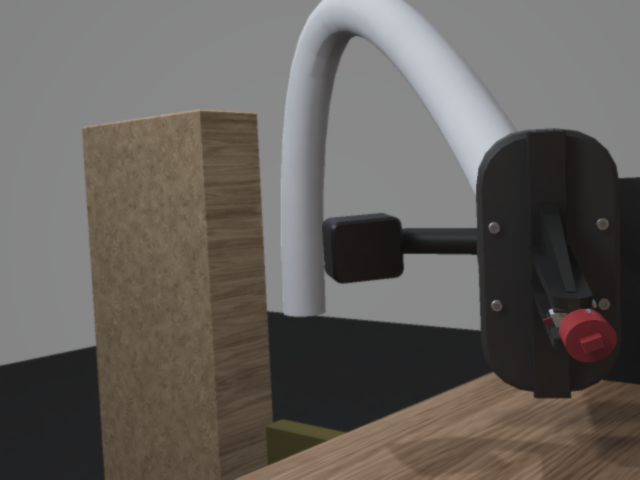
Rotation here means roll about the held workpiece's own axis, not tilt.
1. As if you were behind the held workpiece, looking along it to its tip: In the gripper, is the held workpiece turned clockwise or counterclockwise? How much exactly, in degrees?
Clockwise, 20°

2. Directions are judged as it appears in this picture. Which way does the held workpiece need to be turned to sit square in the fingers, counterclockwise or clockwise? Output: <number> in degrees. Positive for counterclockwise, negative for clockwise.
-20

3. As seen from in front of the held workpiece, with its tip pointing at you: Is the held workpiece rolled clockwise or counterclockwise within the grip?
Counterclockwise
